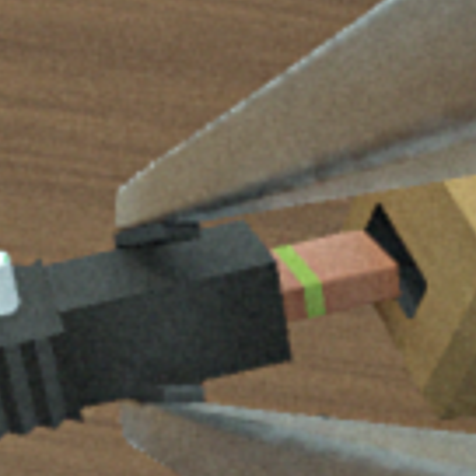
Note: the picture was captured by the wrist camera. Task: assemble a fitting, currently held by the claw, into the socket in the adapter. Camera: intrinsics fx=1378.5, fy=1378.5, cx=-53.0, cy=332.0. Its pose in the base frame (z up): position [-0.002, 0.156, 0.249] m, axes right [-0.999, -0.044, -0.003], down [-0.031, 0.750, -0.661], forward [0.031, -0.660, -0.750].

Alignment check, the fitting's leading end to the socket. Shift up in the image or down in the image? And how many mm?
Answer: 0.2 mm up
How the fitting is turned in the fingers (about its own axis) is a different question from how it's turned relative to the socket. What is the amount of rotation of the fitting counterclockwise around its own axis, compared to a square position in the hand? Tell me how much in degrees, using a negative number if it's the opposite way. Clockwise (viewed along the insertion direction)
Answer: -22
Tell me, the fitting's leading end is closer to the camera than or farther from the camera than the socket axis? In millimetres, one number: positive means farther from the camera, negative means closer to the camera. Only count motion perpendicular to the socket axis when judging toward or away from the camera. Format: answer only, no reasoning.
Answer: 0.2
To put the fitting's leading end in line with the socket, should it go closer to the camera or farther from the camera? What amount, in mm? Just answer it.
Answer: 0.2 mm closer
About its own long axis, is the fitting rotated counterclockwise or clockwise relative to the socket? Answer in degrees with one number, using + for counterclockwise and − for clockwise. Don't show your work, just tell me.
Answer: 25
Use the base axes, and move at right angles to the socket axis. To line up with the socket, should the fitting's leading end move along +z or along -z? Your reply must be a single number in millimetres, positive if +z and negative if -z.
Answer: 0.3
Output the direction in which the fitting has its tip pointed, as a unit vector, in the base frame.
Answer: [-0.97, -0.18, 0.18]
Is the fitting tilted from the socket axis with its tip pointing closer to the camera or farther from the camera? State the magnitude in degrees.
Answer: 14 degrees closer
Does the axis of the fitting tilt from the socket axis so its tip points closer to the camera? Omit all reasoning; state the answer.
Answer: yes
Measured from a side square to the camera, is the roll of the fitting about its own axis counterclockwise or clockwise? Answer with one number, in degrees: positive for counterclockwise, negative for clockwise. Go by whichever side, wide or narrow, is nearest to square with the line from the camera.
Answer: -23
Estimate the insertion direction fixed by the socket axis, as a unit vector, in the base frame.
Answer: [-0.97, -0.20, -0.14]
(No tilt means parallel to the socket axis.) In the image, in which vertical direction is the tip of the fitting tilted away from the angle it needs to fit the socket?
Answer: Up
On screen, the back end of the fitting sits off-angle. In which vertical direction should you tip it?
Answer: Up
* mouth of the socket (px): [393, 259]
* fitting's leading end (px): [379, 261]
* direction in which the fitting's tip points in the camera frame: [0.97, -0.23, -0.05]
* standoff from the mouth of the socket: 1.7 mm
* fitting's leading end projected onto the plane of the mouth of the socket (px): [392, 261]
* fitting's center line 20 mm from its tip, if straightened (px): [217, 265]
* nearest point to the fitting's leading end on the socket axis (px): [380, 260]
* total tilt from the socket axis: 18 degrees
